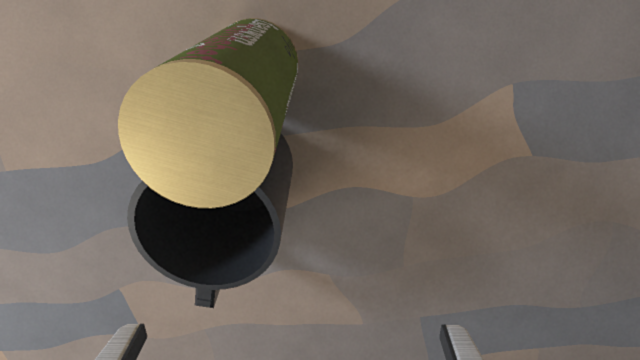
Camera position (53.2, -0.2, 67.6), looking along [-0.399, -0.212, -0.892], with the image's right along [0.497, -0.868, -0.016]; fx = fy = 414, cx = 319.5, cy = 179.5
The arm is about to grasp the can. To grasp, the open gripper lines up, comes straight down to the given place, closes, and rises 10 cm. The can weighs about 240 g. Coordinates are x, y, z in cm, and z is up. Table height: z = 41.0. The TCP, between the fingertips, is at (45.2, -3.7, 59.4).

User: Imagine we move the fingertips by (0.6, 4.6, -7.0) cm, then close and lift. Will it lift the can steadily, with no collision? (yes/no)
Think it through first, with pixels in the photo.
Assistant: Open fingertips: (109, 139) and (311, 138)
Their height above the table: 11.4 cm
Way in: clear.
The fingers overlap it by 2.0 cm from their tips.
Width at the pads: 5.1 cm
Once gripped, the pads press on it about 10° from head-on.
Weight: about 240 g
Center of mass: (235, 90), 0.7 cm horizontally from the middle of where it's gripped
The pads can hold that.
Answer: yes
